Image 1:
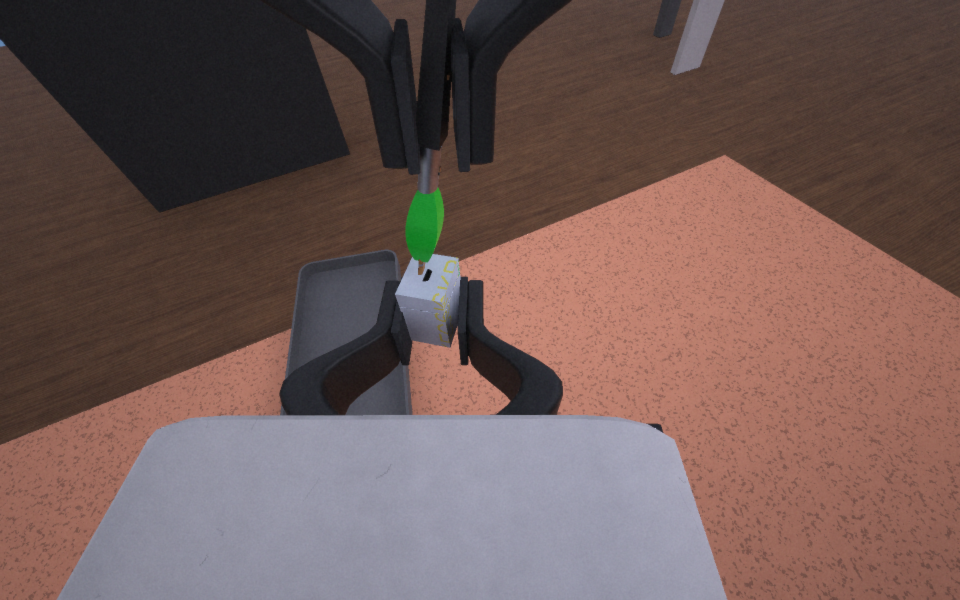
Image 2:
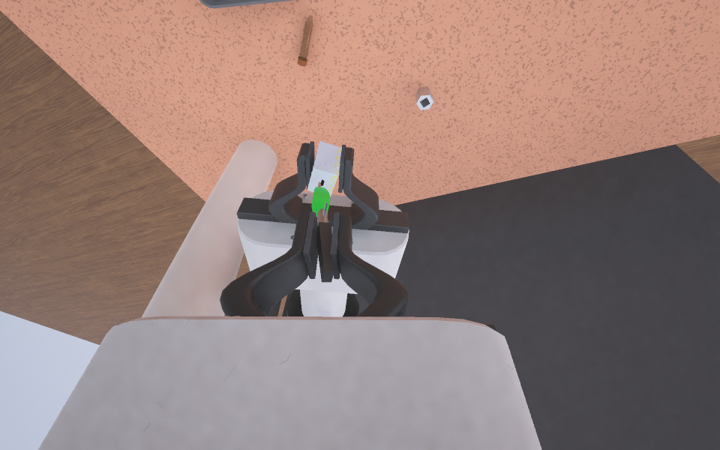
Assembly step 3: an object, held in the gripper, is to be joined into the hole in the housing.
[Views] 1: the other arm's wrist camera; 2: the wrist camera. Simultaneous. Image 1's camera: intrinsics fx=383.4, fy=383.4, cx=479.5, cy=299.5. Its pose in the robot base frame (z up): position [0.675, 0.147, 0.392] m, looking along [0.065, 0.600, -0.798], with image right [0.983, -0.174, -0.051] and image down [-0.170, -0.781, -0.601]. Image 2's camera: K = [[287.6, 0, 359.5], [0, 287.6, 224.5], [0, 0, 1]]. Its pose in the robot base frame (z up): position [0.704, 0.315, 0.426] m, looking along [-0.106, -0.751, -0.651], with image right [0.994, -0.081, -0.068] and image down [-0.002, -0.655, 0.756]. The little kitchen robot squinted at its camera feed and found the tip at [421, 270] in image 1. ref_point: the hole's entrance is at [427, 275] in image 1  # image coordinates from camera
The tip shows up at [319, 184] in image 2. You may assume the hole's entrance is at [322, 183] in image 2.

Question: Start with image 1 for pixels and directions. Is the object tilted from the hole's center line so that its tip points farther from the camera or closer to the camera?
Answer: closer
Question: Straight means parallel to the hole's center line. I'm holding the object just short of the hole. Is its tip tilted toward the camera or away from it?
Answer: Toward the camera.
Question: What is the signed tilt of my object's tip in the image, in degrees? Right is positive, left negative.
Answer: -13.0°
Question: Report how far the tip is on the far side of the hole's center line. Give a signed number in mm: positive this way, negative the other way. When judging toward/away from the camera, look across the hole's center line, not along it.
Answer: +0.5
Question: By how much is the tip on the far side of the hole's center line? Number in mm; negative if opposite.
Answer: +0.5
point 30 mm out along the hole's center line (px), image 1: [408, 183]
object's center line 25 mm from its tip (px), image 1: [427, 186]
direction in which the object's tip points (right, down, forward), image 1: [-0.16, 0.71, 0.68]
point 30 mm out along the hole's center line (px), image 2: [313, 226]
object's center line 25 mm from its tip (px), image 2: [322, 214]
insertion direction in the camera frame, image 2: [0.05, -0.76, 0.65]
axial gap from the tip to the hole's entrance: 1.8 mm
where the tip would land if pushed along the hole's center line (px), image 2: [319, 182]
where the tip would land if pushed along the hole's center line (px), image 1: [422, 275]
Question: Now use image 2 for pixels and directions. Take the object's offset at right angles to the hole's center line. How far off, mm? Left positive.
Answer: 1.4 mm
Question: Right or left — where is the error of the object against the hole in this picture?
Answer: Left
